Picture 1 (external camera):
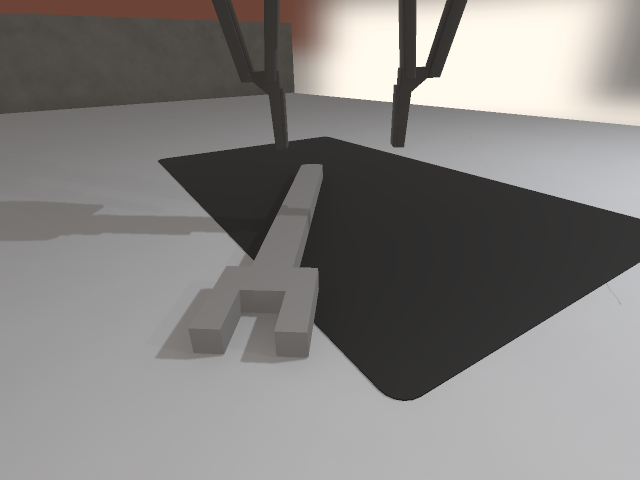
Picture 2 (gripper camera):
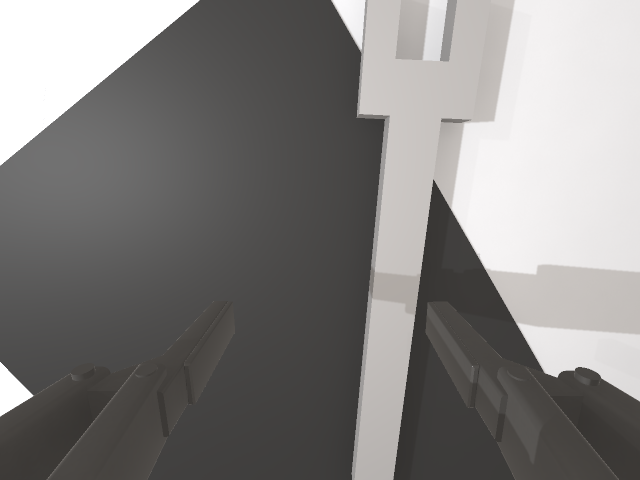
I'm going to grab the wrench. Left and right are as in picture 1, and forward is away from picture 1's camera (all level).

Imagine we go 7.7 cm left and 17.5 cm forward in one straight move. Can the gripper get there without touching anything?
Yes
